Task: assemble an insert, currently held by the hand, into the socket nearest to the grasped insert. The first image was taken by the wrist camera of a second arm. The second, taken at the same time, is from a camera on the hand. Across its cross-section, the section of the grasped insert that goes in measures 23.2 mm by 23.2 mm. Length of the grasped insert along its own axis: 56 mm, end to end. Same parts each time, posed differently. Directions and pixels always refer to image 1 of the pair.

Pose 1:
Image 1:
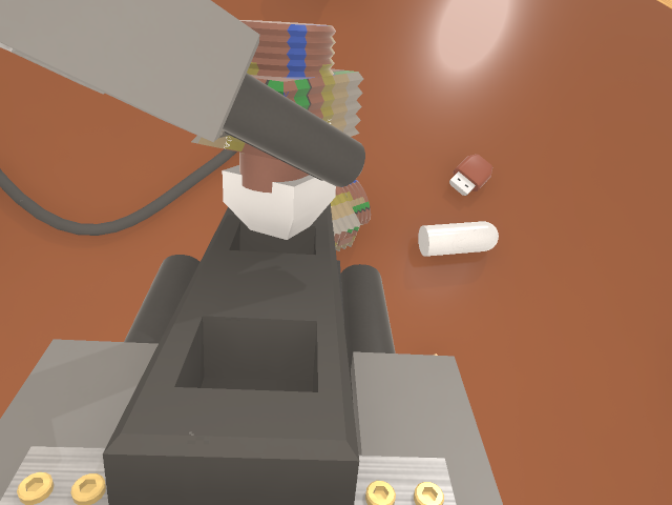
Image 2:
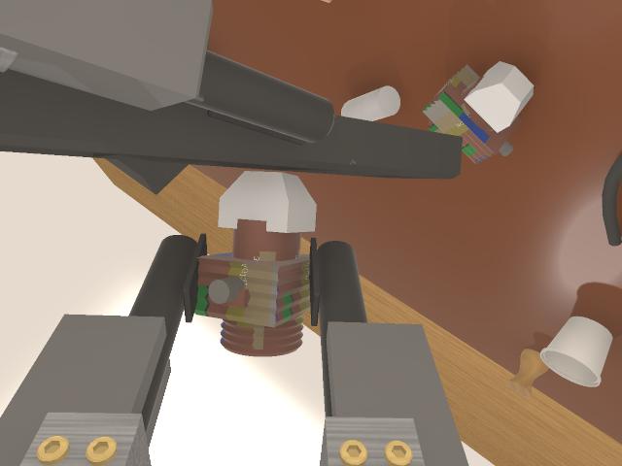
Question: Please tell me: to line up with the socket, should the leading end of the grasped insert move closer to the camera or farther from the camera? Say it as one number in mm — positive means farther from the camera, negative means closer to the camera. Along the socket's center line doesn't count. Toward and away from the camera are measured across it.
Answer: -3
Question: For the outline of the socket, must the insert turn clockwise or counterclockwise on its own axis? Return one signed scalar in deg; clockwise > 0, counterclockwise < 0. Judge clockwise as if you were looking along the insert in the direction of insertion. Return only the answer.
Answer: -31
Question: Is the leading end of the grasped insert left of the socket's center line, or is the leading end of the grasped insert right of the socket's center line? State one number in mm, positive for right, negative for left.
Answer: 1
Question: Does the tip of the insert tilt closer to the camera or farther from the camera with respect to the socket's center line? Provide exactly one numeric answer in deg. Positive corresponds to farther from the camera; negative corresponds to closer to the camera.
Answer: 2
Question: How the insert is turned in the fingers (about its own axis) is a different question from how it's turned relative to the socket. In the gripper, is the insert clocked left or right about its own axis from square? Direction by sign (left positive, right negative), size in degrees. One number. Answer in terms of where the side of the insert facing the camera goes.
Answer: -24

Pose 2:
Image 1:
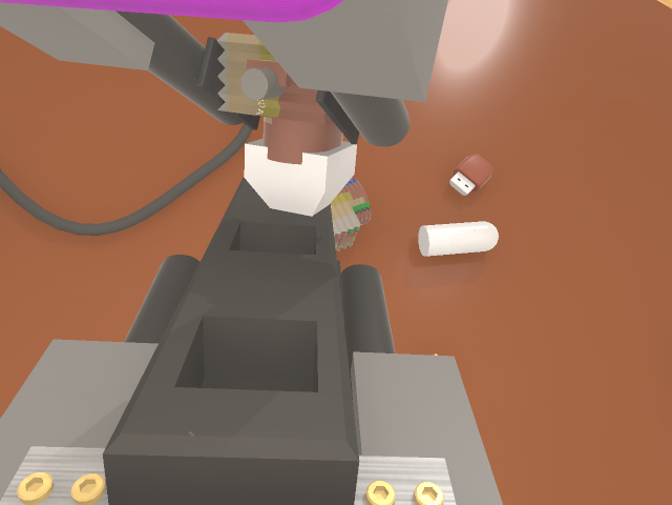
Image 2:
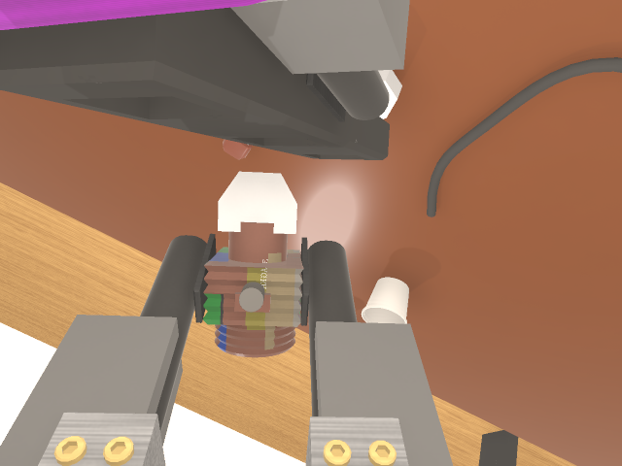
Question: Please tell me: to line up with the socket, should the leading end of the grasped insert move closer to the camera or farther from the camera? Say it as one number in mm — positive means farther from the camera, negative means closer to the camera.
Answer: 0
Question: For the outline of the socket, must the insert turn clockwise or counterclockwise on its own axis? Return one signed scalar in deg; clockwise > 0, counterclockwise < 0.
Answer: -23
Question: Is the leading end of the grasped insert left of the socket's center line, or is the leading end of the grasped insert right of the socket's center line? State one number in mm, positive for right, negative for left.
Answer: 7
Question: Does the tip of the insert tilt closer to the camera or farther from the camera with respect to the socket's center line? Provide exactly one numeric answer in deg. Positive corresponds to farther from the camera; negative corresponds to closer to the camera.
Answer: 0
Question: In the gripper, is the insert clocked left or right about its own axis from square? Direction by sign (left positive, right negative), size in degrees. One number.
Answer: 0
